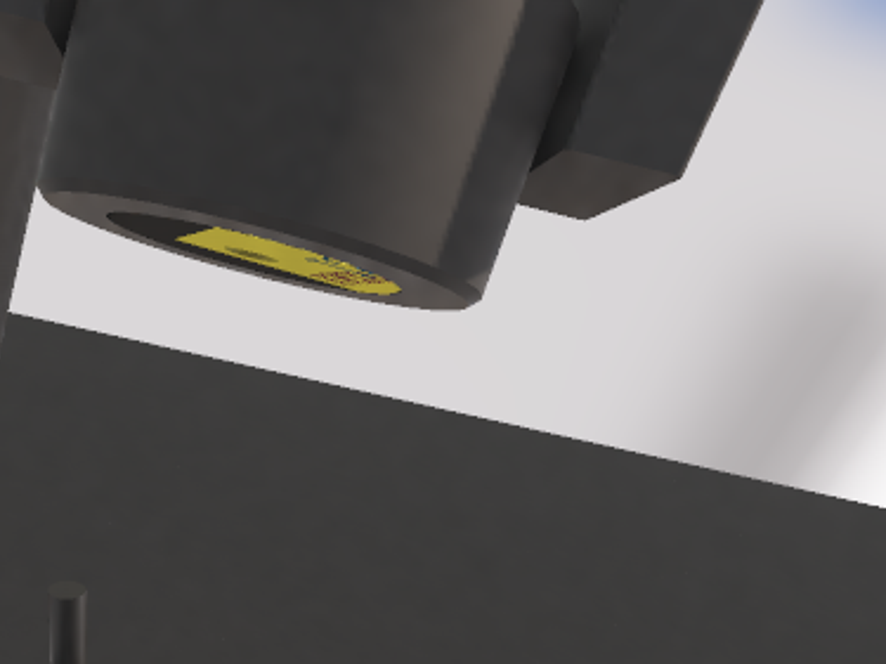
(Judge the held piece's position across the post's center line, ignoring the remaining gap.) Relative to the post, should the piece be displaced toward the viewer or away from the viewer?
Away from the viewer
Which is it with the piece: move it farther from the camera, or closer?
Move it farther from the camera, 3 mm.
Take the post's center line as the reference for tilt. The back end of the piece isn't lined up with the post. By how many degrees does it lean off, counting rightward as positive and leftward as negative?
+14°
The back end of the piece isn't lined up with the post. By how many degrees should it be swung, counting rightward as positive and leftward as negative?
-14°
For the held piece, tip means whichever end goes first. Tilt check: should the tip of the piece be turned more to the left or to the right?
right
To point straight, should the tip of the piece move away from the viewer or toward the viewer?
away
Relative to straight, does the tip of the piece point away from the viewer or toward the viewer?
toward
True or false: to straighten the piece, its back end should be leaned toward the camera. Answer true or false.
true
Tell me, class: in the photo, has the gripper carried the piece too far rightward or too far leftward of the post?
It has carried it too far rightward.
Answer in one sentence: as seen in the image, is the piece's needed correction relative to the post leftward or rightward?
Its needed correction is leftward.
